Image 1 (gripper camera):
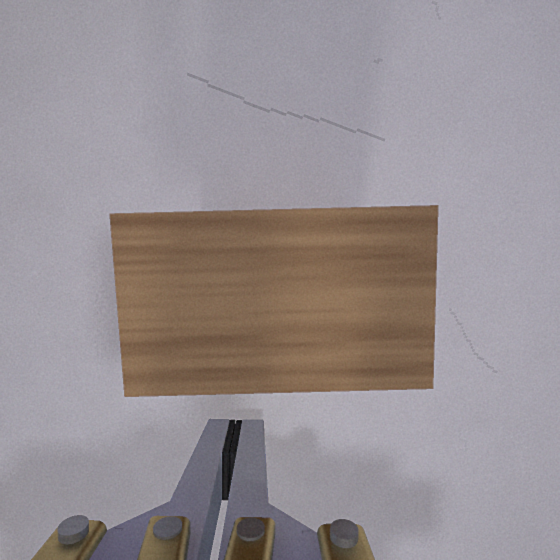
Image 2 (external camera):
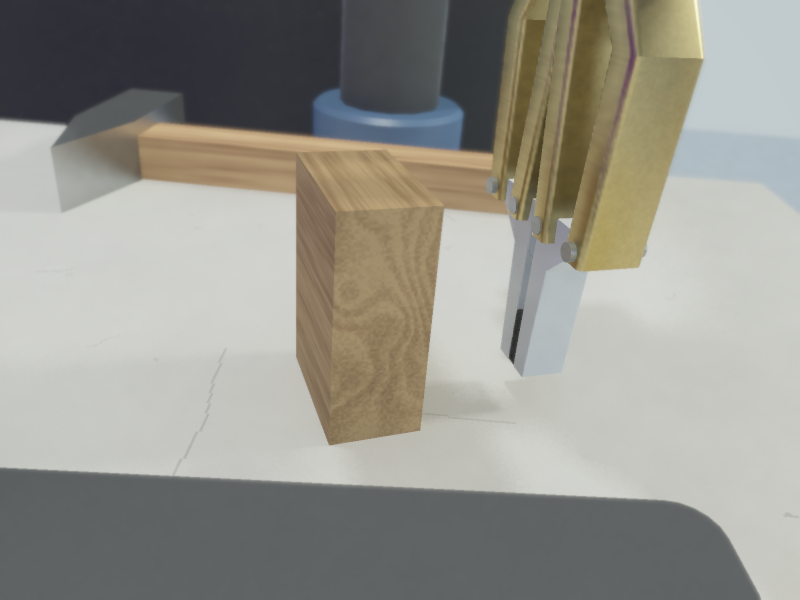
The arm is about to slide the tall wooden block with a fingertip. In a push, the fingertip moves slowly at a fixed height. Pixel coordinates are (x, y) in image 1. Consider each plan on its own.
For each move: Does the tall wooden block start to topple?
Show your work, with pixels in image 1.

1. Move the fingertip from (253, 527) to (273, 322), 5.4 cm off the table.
Center of mass: (277, 273)
The push is 5.4 cm up, and the edge of the base is 1.2 cm past the center of mass.
Tipping takes table friction over about 0.2, and most tables have more.
Answer: Yes.

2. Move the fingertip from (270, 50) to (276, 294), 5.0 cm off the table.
Center of mass: (277, 273)
The push is 5.0 cm up, and the edge of the base is 1.2 cm past the center of mass.
Tipping takes table friction over about 0.2, and most tables have more.
Answer: Yes.
